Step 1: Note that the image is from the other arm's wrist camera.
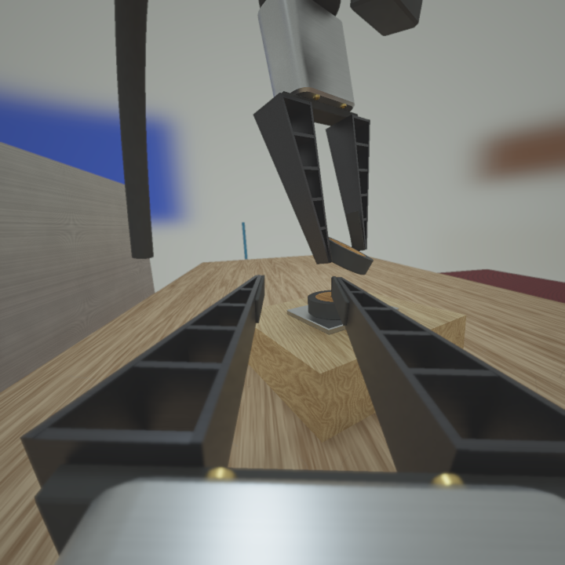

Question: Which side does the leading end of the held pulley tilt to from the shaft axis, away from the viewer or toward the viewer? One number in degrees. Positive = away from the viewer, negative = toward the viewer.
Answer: 1
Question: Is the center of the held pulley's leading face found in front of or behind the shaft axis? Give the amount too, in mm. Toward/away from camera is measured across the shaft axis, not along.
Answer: Hard to tell from this view: somewhere between 6.0 mm in front and 13.0 mm behind. I'd look again from closer, or from another side.
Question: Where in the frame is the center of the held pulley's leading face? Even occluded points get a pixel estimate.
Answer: (339, 261)
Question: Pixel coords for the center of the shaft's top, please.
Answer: (334, 276)
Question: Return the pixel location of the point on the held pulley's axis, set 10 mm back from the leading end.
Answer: (345, 251)
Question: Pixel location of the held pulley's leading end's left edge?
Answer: (314, 249)
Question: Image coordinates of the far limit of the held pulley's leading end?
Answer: (339, 257)
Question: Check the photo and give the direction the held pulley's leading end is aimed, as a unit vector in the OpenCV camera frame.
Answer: [-0.42, 0.86, 0.28]
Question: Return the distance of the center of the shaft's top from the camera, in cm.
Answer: 23.6 cm
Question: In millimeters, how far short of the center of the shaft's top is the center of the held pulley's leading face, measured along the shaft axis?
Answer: 13.5 mm
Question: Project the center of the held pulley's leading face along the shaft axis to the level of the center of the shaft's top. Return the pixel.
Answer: (339, 277)
